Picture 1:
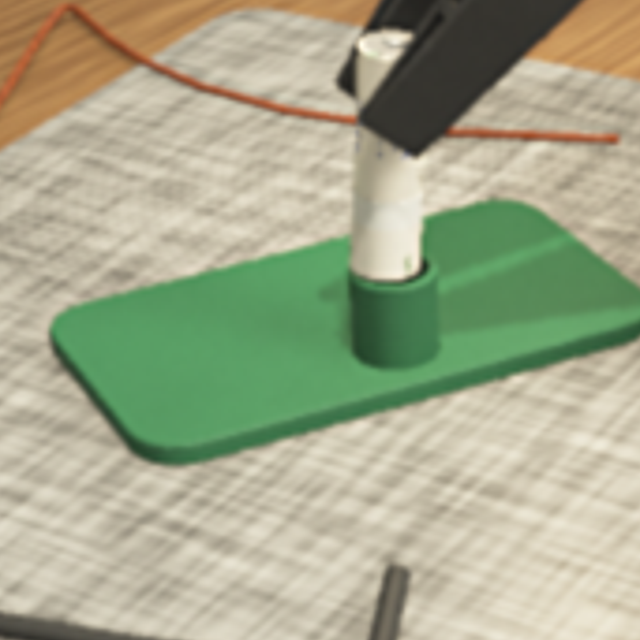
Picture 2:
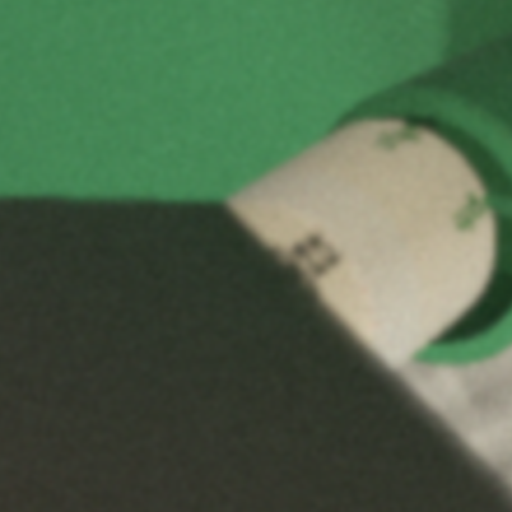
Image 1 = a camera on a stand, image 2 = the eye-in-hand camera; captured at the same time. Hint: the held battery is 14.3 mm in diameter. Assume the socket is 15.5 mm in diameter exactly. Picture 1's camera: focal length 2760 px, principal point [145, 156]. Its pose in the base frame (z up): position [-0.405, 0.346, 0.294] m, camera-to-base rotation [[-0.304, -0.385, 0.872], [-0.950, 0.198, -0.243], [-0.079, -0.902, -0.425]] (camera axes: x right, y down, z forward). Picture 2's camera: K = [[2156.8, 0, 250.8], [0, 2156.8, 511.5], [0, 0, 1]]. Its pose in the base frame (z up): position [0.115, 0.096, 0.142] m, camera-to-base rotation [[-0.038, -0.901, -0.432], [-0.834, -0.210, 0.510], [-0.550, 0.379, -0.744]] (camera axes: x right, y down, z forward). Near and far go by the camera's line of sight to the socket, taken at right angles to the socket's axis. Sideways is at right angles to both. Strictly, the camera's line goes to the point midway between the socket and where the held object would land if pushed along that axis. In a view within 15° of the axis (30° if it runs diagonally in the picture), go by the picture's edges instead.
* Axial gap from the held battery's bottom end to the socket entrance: 1 mm
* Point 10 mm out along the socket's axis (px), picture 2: [344, 277]
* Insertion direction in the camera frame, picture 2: [0.55, -0.38, 0.74]
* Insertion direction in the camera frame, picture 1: [0.08, 0.90, 0.43]
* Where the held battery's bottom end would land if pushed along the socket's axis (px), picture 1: [383, 269]
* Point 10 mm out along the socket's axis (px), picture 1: [390, 225]
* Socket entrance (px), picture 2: [424, 231]

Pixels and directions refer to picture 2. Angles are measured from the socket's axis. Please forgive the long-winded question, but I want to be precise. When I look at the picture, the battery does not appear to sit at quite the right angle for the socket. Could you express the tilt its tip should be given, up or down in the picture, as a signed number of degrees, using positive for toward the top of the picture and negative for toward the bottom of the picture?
-3°
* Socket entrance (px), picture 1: [392, 267]
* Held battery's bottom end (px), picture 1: [383, 265]
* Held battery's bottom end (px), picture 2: [394, 226]
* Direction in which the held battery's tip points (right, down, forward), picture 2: [0.48, -0.41, 0.78]

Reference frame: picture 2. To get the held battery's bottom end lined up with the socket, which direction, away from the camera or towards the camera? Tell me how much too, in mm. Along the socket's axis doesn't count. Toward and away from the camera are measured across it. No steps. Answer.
1 mm towards

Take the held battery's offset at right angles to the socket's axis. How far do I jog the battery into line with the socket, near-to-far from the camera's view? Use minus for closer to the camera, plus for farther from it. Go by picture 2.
-1 mm
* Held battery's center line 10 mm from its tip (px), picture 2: [325, 275]
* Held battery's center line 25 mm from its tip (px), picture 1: [389, 157]
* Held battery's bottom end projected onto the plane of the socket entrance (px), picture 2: [400, 222]
